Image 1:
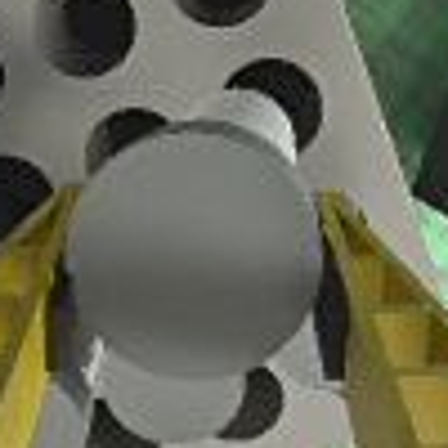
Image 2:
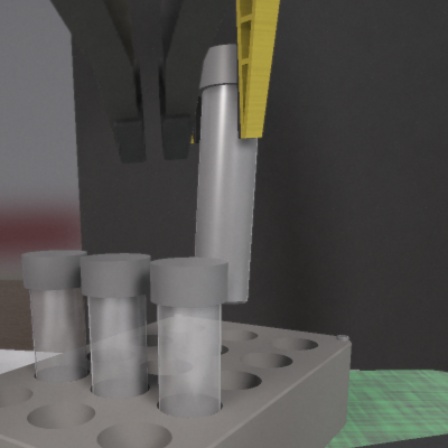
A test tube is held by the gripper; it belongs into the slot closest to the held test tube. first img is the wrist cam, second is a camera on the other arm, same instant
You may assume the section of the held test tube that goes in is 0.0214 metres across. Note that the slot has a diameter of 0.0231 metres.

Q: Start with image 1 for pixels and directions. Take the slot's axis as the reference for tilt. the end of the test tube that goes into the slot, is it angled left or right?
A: right
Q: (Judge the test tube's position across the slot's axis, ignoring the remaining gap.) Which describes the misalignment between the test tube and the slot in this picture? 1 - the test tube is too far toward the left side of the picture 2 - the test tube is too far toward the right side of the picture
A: 1
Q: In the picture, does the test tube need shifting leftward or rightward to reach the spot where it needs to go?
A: It needs shifting rightward.
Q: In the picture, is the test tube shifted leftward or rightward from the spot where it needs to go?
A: It's shifted leftward.
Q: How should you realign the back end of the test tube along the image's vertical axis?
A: Tilt it down
